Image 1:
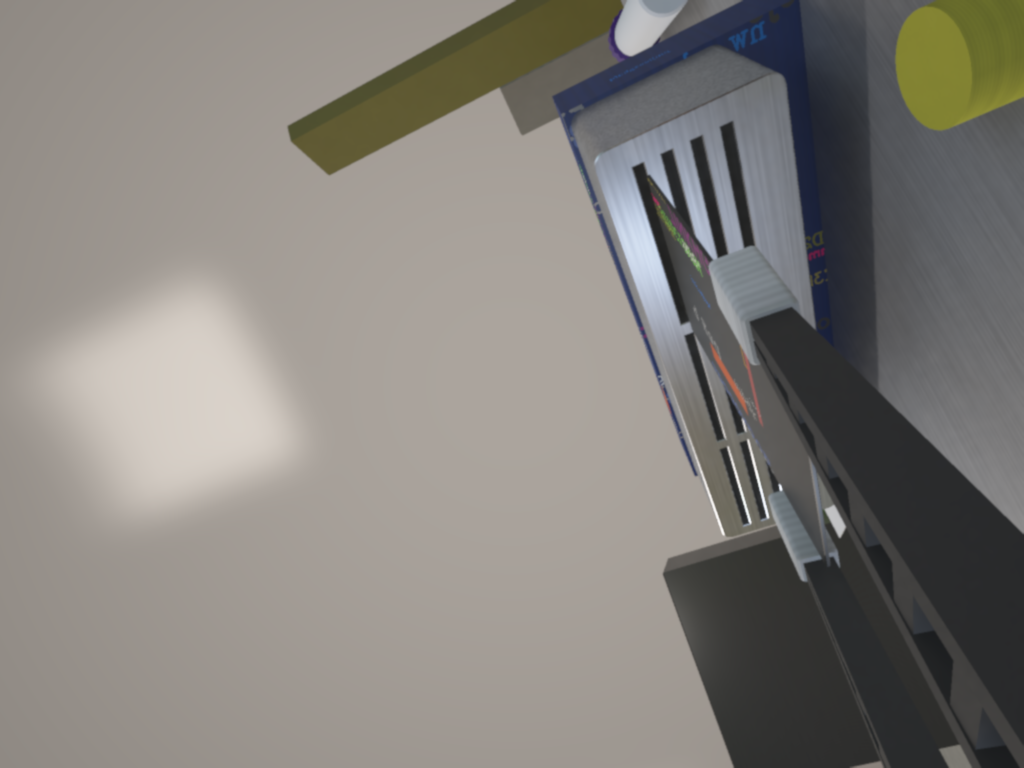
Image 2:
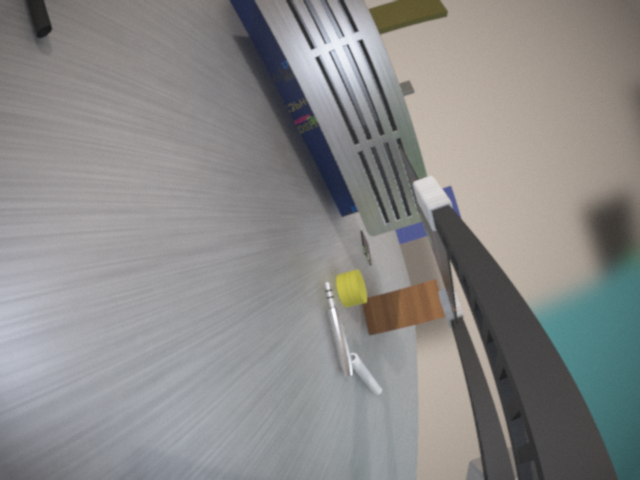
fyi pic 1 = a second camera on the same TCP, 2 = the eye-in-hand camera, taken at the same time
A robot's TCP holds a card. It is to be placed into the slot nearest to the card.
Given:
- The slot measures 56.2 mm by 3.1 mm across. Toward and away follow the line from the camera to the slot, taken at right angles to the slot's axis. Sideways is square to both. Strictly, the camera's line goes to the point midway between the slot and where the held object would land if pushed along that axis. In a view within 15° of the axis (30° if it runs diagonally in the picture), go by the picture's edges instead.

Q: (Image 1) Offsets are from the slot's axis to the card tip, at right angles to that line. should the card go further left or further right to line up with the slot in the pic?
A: further left

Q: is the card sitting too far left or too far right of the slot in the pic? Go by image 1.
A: too far right
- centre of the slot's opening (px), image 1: x=664, y=251
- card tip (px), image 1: x=672, y=259
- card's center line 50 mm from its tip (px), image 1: x=738, y=363
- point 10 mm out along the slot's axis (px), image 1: x=674, y=267
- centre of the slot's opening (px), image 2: x=410, y=178
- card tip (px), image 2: x=411, y=183
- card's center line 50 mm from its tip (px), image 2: x=431, y=231
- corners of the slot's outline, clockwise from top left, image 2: x=395, y=139, x=400, y=137, x=422, y=212, x=418, y=213
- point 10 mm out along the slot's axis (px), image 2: x=414, y=185
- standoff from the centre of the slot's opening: 5.6 mm
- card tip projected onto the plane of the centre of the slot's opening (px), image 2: x=409, y=179
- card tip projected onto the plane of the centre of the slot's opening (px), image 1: x=667, y=250
